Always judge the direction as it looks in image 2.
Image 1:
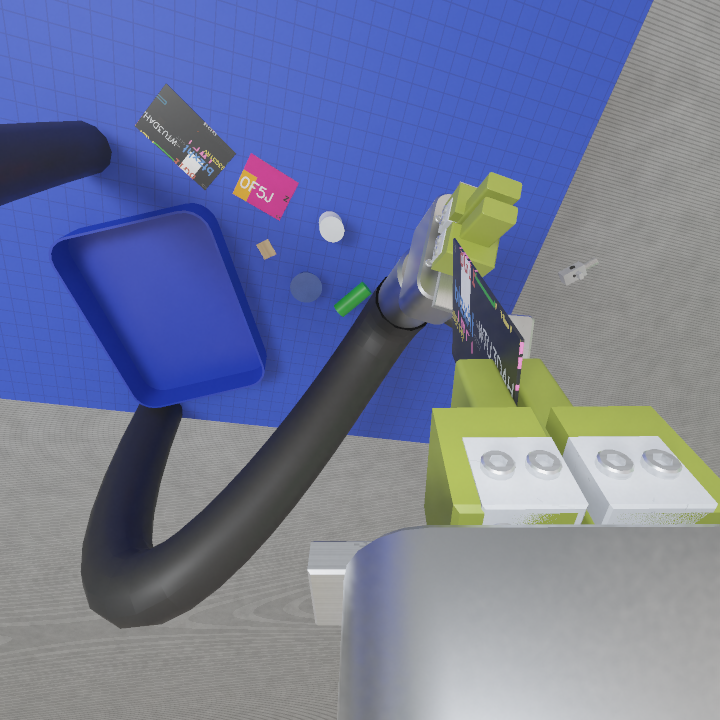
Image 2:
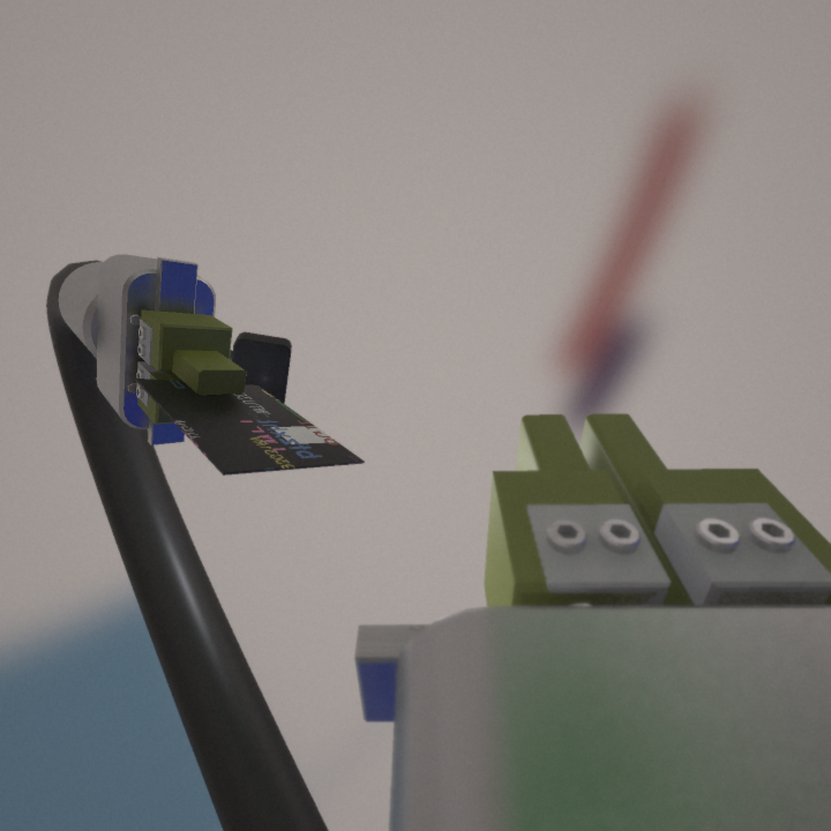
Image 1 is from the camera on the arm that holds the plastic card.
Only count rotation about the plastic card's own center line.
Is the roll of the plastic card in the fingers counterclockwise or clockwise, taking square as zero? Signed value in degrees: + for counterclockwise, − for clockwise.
-5
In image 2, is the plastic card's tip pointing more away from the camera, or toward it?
toward
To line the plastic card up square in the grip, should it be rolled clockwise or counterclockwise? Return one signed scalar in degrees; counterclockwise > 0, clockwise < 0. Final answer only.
+5
